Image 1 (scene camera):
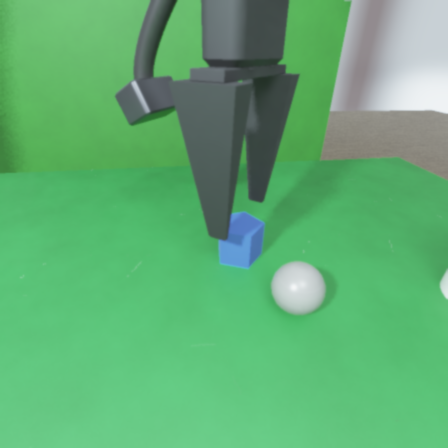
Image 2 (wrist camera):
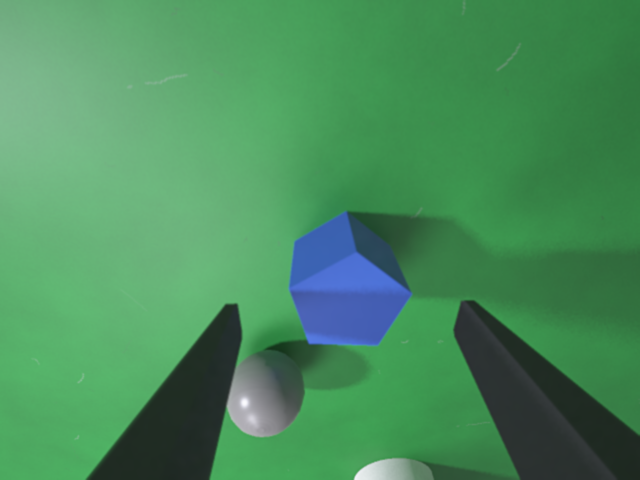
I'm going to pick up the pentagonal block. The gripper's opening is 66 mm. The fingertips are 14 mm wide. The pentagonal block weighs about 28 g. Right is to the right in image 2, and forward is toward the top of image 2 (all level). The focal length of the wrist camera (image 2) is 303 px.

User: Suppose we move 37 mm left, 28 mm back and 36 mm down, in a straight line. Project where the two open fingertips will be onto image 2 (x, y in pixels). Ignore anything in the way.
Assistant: (182, 311) and (328, 309)

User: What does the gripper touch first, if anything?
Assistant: The pentagonal block

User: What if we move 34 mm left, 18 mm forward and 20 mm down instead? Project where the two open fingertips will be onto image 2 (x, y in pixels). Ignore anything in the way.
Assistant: (143, 238) and (342, 236)

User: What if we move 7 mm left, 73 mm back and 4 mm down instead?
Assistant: (247, 443) and (401, 440)
